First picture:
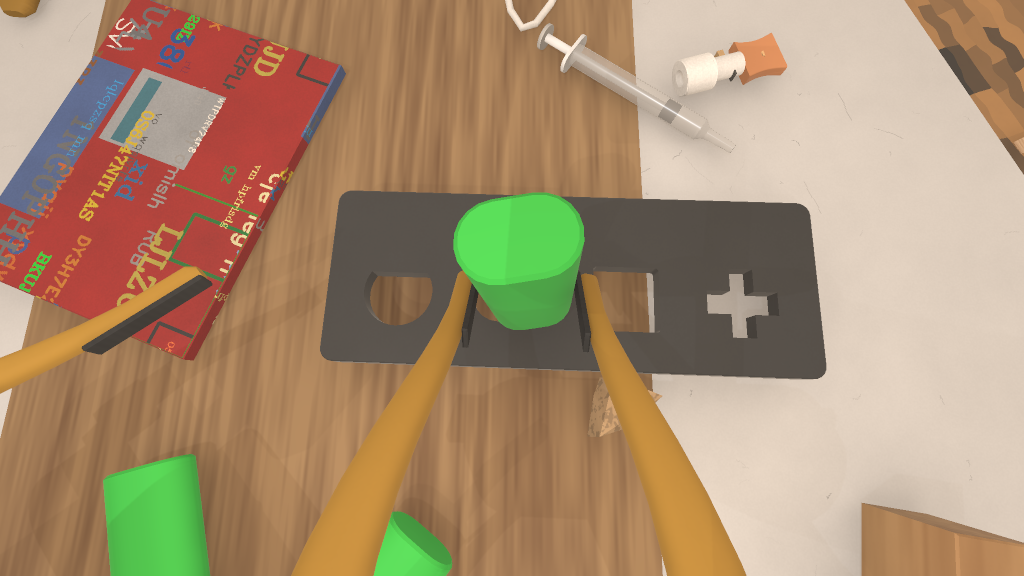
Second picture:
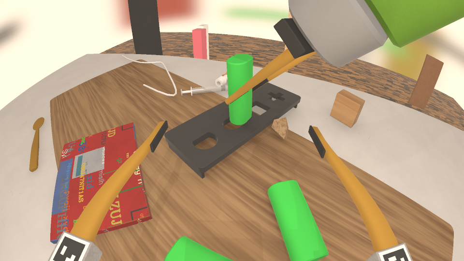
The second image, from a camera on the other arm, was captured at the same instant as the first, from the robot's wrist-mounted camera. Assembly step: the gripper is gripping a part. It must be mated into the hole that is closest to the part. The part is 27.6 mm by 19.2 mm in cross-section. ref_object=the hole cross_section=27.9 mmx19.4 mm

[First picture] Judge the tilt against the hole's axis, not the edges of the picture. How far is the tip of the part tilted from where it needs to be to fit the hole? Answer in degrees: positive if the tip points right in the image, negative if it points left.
+4°

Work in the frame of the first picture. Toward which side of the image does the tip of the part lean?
Right

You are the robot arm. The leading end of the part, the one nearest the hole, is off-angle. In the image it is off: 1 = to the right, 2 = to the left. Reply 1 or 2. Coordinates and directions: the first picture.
1

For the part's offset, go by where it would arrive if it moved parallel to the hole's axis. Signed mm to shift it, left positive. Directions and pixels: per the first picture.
7 mm

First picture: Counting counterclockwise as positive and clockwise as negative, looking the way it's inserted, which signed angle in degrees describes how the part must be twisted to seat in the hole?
-10°

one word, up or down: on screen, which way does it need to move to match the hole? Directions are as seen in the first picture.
up

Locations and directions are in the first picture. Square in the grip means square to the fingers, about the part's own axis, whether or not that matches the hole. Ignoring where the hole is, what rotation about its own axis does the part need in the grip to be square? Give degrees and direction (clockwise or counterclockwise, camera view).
10° clockwise

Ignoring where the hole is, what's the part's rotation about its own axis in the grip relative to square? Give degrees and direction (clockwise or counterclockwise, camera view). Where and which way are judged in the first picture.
10° counterclockwise

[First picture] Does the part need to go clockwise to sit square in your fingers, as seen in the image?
Yes
